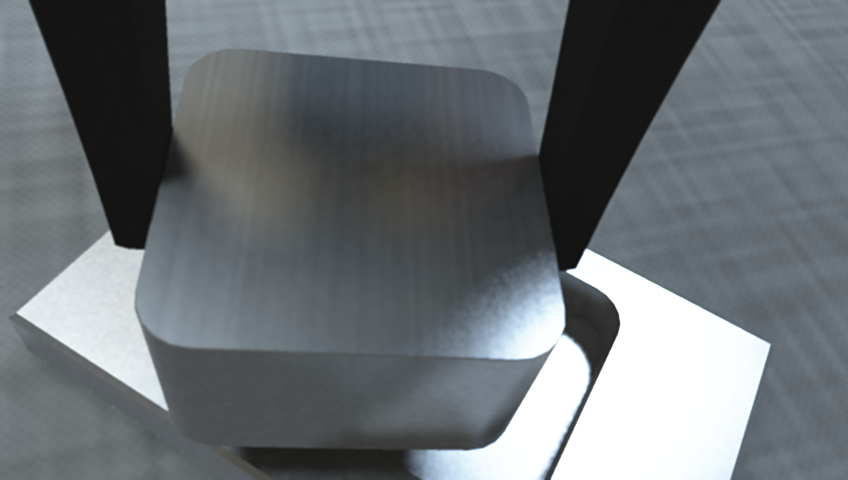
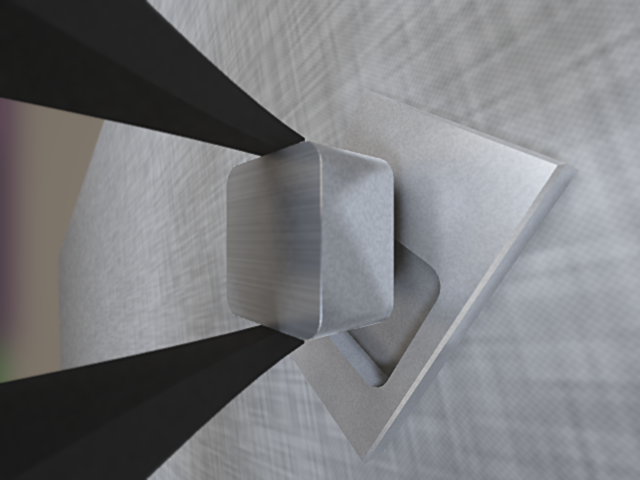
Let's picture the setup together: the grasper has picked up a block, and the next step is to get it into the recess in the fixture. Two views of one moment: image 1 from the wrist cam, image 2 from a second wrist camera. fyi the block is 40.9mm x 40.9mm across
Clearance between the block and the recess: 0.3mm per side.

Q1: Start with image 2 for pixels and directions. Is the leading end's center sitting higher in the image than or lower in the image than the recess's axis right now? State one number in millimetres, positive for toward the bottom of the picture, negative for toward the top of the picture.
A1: -16.0
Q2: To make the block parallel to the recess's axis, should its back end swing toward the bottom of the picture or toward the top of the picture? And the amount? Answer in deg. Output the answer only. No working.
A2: 0°
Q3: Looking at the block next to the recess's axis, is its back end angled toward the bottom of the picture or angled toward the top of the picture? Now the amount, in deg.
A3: 0°
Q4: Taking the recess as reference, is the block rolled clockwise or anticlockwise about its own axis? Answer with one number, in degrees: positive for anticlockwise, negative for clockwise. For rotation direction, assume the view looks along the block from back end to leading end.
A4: 32
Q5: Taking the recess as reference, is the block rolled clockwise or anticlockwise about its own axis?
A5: Anticlockwise
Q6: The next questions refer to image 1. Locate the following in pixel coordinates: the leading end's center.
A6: (348, 298)
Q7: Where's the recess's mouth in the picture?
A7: (454, 337)
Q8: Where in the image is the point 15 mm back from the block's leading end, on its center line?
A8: (355, 229)
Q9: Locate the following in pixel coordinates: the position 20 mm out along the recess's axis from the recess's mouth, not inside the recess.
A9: (482, 258)
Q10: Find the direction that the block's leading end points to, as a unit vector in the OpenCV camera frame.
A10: [-0.14, 0.59, 0.80]
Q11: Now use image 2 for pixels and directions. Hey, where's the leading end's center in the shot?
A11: (334, 240)
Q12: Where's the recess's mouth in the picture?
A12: (360, 293)
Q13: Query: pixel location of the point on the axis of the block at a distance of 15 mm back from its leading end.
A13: (291, 240)
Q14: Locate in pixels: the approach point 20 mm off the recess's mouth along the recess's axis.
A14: (308, 301)
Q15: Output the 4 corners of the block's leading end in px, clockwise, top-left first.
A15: (291, 178), (394, 154), (394, 326), (291, 302)
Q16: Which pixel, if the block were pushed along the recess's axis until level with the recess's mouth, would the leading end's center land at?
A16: (358, 240)
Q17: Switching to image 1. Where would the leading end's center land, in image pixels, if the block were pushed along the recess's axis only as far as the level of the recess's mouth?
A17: (344, 336)
